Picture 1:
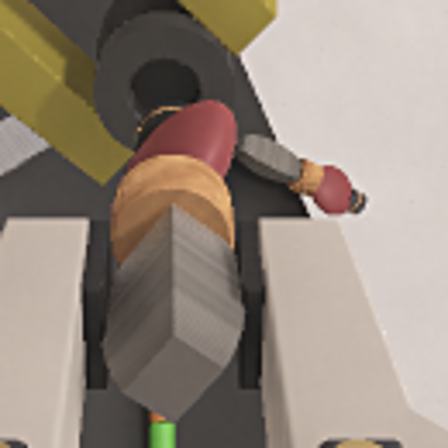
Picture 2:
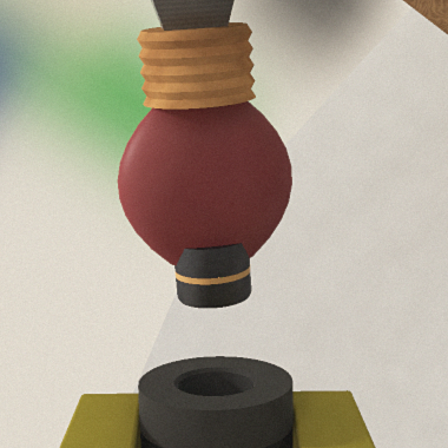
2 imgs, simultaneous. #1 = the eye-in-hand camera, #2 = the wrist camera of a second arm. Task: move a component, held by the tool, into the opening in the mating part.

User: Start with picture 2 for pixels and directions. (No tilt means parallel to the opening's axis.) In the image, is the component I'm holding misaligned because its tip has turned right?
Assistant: Yes

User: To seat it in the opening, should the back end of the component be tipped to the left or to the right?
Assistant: right

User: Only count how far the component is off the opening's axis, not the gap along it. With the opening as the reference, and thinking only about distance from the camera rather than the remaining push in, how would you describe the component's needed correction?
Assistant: Closer to the camera

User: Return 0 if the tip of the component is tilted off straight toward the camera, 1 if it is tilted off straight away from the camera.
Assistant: 1

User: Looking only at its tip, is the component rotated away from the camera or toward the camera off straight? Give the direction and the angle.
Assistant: Away from the camera, 3.7°
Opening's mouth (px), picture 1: [164, 94]
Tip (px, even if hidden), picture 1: [172, 134]
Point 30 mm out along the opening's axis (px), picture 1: [166, 182]
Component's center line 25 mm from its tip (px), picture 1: [172, 201]
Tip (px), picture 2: [214, 296]
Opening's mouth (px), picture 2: [215, 381]
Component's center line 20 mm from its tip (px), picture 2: [204, 157]
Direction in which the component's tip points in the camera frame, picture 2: [0.06, 0.94, 0.34]
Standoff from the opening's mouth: 12.3 mm
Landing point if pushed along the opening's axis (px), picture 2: [216, 377]
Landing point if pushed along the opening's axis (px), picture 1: [171, 100]
